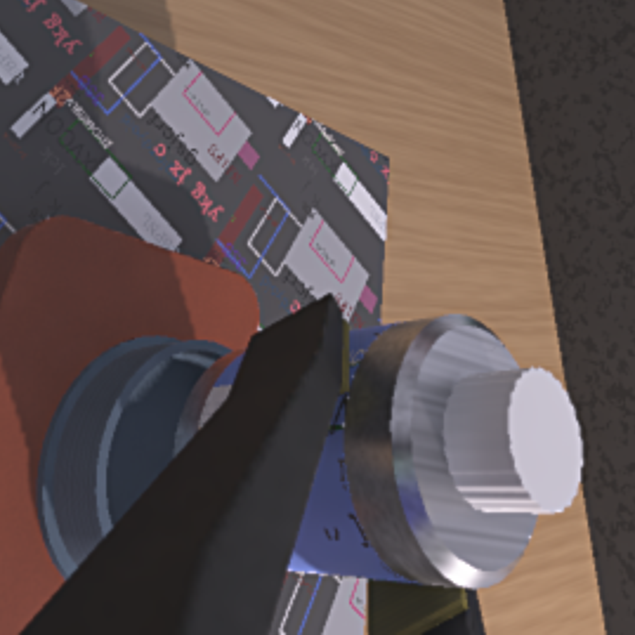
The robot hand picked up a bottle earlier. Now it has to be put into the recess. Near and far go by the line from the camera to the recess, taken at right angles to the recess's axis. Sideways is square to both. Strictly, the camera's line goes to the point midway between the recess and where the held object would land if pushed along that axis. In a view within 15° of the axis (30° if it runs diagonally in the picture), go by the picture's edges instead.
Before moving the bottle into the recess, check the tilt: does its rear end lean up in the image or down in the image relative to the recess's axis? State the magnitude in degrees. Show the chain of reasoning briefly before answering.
Leading end at (245, 450)
50 mm back along its center line: (435, 441)
If it were straight, that would be at (442, 447)
The difference has a component of 5.2 px up in the image
At about 7.41 px/mm, that's 5.2 / 7.41 = 0.7 mm
Its rear end leans asin(0.7 / 50) = 1° that way, so its leading end points down in the image
Final answer: Up, 1°

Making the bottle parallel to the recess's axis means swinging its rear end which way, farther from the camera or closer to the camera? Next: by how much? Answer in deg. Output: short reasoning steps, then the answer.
Leading end at (245, 450)
50 mm back along its center line: (435, 441)
If it were straight, that would be at (442, 447)
The difference has a component of 6.6 px closer to the camera
At about 3.97 px/mm, that's 6.6 / 3.97 = 1.7 mm
Its rear end leans asin(1.7 / 50) = 2° that way, so its leading end points farther from the camera
Final answer: Farther, 2°

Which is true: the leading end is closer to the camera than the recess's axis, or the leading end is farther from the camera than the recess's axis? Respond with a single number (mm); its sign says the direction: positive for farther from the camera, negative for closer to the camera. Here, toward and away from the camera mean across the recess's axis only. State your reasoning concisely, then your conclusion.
Leading end at (245, 450), recess at (193, 459)
Gap along the axis ≈ 7.1 mm
Pushed straight in, it lands at (222, 450)
Its miss has a component of 28.5 px farther from the camera
Scale that way ≈ 4.06 px/mm
Offset = 28.5 / 4.06 = 7.0 mm
Final answer: 7.0

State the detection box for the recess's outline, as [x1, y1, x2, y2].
[106, 350, 268, 584]

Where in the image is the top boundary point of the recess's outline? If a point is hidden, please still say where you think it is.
(202, 350)

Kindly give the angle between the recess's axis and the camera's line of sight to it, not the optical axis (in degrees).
36°

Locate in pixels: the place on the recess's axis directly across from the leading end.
(215, 459)
